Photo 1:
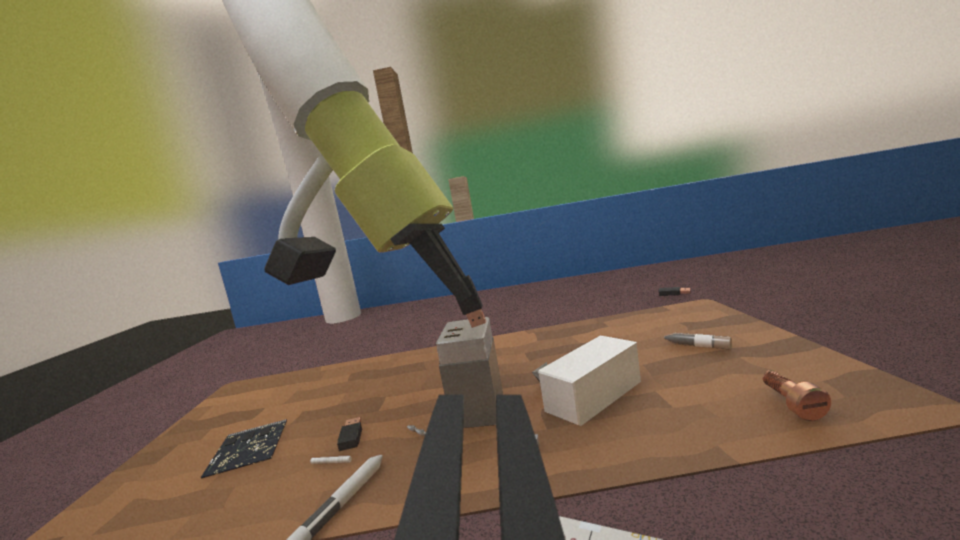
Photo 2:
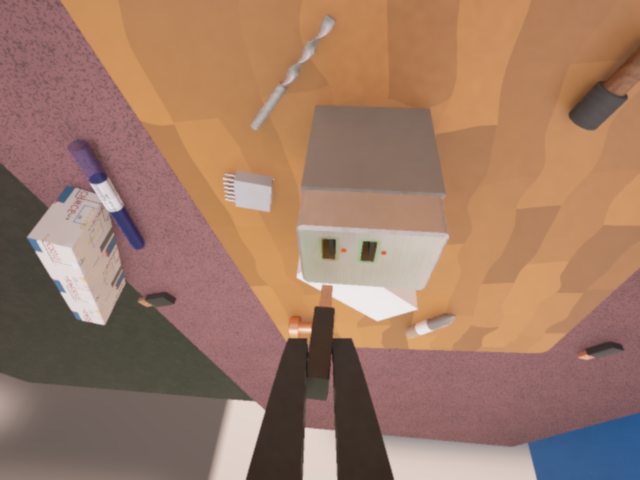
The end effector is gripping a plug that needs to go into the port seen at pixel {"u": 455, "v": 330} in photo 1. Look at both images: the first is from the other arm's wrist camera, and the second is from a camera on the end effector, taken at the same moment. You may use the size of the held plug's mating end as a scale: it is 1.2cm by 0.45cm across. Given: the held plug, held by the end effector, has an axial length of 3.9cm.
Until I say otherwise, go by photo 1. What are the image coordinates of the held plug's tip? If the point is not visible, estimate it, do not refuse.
(479, 324)
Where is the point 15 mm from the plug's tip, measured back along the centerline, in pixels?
(471, 307)
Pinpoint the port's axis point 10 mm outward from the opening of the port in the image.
(452, 318)
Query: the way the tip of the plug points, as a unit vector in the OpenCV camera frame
[0.38, 0.91, 0.15]
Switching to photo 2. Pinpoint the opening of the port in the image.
(368, 251)
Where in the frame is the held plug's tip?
(326, 294)
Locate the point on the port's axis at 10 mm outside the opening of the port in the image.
(368, 275)
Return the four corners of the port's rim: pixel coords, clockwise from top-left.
(362, 240), (377, 241), (373, 261), (360, 260)
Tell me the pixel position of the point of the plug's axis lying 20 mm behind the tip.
(322, 337)
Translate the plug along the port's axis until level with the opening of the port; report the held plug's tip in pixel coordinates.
(328, 280)
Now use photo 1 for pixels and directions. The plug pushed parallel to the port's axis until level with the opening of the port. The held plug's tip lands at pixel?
(480, 332)
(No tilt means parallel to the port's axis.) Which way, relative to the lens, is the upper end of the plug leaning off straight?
Away from the lens
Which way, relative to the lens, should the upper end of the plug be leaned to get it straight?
Toward the lens
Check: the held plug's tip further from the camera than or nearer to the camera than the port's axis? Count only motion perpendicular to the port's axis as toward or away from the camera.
Nearer
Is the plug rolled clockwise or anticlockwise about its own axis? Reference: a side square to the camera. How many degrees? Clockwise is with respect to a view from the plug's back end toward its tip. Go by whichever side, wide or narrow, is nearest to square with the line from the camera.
Can't tell exactly from this view: probably between 18.0° clockwise and 13.0° anticlockwise. I'd look again from closer, or from another side.
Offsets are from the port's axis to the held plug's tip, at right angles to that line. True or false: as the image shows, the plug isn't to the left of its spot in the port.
True
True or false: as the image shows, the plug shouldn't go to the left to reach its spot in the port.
False
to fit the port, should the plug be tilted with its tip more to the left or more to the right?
left
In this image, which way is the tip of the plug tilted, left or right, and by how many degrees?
Right, 12.6 degrees
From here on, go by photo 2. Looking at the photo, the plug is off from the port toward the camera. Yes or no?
No
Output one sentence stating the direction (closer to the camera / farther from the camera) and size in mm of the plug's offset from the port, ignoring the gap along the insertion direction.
The plug is 22.5 mm farther from the camera.
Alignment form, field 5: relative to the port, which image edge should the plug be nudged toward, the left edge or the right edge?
Right edge
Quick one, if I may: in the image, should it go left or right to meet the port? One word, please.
right
